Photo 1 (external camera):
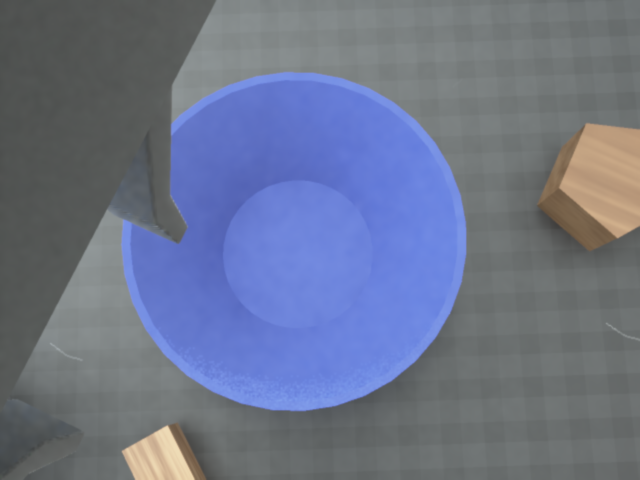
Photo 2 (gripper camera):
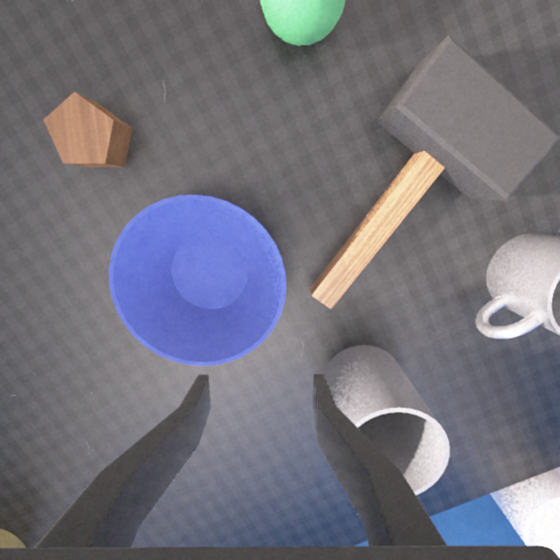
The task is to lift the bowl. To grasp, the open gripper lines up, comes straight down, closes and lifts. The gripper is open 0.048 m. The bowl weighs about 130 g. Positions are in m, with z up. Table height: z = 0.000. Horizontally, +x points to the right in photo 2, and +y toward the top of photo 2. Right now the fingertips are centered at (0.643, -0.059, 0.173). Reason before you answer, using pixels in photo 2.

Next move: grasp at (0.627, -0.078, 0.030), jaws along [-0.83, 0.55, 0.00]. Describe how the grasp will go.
Open fingertips: (229, 305) and (274, 333)
Their height above the table: 0.030 m
Way in: clear.
The fingers overlap it by 0.020 m from their tips.
Width at the pads: 0.020 m
Once gripped, the pads press on it about 20° from head-on.
Weight: about 130 g
Center of mass: (205, 277), 0.063 m horizontally from the middle of where it's gripped
That's more twist than the pads can resist.
Answer: It swings in the fingers, since they grip too far from its center of mass.
